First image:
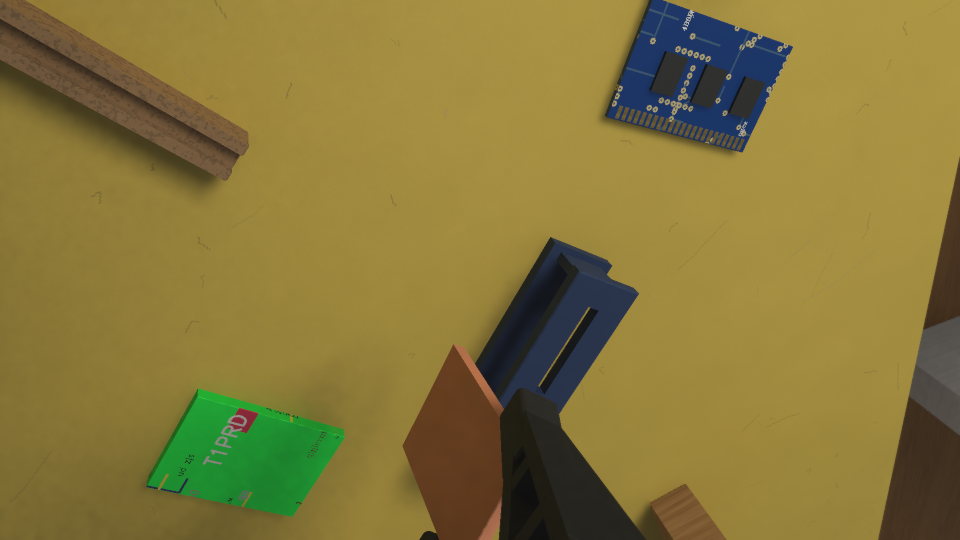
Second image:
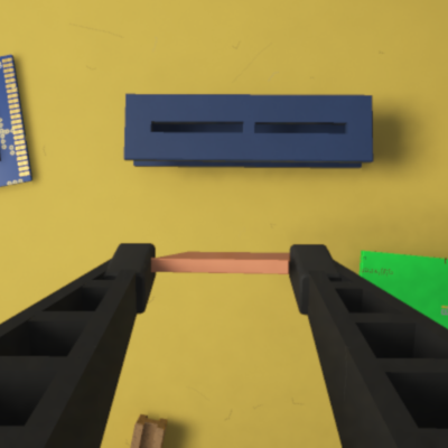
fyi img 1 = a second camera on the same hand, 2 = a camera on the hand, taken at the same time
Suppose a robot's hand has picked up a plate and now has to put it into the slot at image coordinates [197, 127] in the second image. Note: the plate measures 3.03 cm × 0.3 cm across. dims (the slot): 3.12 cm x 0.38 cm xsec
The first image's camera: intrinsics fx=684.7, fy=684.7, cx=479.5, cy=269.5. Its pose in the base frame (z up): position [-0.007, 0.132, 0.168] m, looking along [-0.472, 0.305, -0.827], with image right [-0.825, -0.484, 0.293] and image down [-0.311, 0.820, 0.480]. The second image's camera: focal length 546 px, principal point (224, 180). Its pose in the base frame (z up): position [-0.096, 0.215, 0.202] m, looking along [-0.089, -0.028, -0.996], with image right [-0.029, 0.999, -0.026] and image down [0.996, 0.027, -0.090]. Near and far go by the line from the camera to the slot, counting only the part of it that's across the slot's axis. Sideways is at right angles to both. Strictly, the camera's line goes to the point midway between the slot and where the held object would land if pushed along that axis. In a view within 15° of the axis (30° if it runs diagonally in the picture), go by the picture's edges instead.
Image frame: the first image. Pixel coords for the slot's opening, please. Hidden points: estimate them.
(565, 352)

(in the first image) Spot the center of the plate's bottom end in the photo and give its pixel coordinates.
(432, 396)

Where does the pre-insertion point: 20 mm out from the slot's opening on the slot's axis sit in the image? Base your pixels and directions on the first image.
(595, 395)

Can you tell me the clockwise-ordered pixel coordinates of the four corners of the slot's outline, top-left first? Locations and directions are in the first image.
(588, 307), (598, 310), (544, 394), (534, 391)

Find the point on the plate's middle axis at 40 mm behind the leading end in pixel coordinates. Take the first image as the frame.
(488, 509)

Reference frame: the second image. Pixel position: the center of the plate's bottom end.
(238, 257)

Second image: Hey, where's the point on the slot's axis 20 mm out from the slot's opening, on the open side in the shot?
(191, 114)

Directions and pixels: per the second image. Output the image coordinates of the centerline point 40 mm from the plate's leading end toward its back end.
(220, 265)

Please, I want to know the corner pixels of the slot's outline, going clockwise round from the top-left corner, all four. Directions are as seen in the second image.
(150, 121), (243, 121), (243, 132), (150, 132)

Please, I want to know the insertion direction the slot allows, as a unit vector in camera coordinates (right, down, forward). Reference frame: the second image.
[0.03, 0.09, 1.00]

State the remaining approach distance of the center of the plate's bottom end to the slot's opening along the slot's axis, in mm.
17.4 mm

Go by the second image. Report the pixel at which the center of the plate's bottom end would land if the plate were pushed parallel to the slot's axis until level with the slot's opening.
(238, 254)

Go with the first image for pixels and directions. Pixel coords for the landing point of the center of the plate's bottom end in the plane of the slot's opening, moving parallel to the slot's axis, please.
(417, 356)

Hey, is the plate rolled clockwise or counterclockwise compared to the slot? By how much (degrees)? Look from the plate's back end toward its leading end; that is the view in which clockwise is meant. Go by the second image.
0°

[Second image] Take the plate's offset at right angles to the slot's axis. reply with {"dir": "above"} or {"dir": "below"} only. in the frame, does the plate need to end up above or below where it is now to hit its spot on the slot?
{"dir": "above"}

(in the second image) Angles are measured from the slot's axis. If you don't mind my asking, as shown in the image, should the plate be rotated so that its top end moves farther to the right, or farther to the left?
Its top end should move 6° farther to the right.

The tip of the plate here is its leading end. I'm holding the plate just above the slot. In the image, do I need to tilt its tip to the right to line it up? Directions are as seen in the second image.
No

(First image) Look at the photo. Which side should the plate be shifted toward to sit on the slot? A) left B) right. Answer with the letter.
B

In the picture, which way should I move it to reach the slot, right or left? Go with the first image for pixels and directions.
right
